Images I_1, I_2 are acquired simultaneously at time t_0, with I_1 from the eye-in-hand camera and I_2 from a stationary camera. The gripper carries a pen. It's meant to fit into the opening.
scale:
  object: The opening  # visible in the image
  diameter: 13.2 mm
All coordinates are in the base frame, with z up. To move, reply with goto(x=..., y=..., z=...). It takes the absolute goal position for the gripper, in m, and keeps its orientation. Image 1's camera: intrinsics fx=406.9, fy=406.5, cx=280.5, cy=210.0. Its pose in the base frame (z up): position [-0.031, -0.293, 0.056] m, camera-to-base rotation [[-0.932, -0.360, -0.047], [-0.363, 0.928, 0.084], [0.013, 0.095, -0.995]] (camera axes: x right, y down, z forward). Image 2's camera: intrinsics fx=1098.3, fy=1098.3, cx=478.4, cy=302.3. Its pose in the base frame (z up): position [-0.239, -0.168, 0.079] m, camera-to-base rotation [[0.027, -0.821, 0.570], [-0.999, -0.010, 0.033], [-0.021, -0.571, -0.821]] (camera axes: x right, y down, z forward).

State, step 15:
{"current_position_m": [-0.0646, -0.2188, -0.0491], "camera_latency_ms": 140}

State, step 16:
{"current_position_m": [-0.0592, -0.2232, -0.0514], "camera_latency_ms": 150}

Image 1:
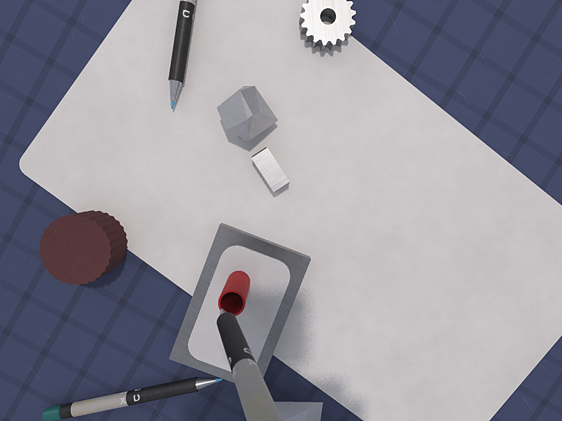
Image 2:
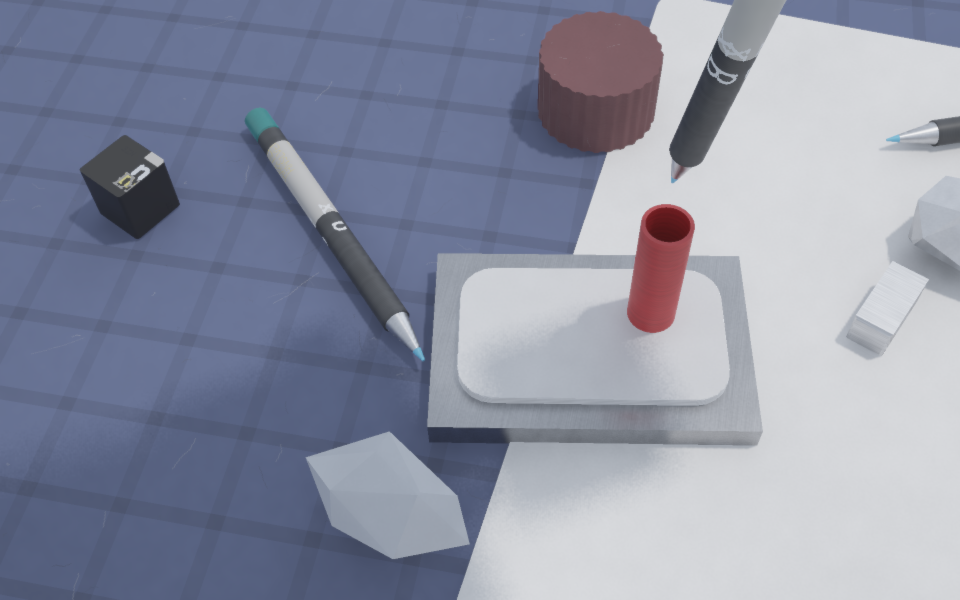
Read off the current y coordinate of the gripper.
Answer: -0.2232 m
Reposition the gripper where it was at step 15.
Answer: goto(x=-0.0646, y=-0.2188, z=-0.0491)
